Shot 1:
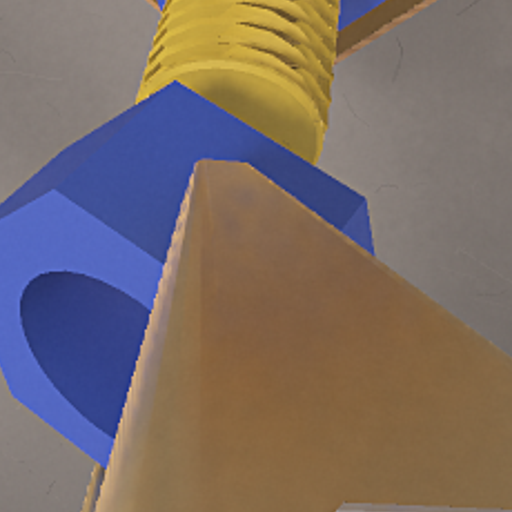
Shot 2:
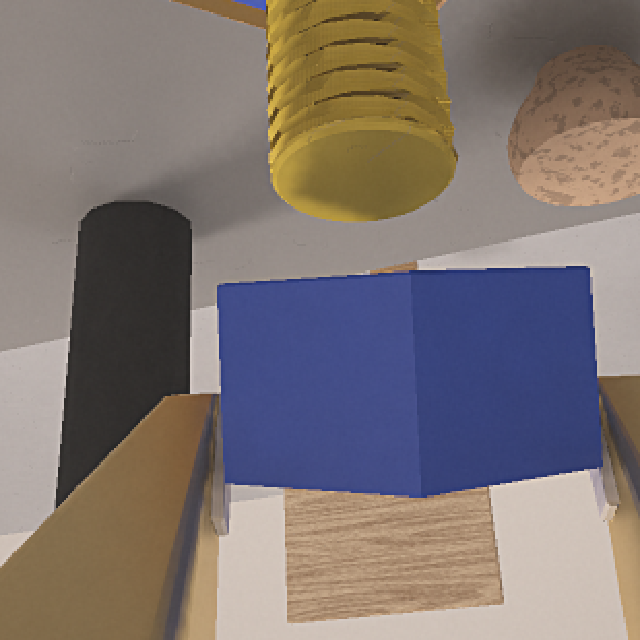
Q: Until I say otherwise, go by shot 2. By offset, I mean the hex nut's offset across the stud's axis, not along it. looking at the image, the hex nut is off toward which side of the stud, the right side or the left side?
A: the right side

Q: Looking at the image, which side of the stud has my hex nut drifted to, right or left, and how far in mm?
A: Right, 2.9 mm

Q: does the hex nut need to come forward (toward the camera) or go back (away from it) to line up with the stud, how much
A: back, 2.1 mm

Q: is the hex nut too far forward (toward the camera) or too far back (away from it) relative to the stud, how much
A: too far forward, 2.1 mm

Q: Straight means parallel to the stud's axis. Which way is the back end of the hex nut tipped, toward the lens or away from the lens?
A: Away from the lens

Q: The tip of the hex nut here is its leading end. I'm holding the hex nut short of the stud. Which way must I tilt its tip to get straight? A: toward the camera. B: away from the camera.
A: B

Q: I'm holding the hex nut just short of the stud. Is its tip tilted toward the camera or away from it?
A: Toward the camera.

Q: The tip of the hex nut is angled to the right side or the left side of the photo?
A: It is angled to the right side.

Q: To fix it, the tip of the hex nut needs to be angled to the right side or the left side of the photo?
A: It needs to be angled to the left side.

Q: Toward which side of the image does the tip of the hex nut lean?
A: Right
